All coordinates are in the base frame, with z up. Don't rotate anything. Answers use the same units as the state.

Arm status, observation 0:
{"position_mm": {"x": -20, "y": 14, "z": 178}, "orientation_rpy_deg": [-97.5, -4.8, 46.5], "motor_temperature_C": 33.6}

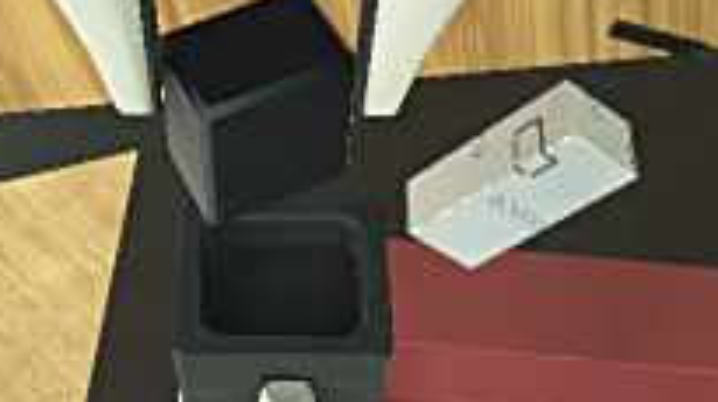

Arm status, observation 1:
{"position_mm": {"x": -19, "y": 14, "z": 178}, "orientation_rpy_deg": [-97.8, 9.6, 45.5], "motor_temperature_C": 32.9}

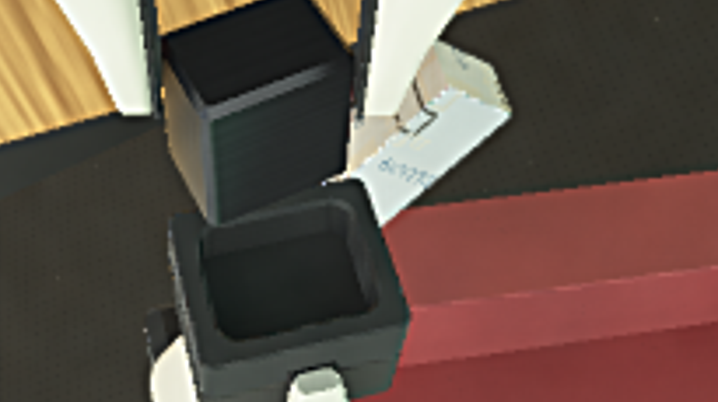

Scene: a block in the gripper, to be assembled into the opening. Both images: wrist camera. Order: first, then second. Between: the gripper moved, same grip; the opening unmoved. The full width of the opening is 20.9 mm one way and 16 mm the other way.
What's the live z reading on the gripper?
178 mm
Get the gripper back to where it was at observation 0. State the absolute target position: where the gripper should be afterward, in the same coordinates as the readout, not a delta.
{"x": -20, "y": 14, "z": 178}
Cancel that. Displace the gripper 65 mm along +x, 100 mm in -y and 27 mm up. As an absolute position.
{"x": 46, "y": -86, "z": 205}
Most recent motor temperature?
32.9 C
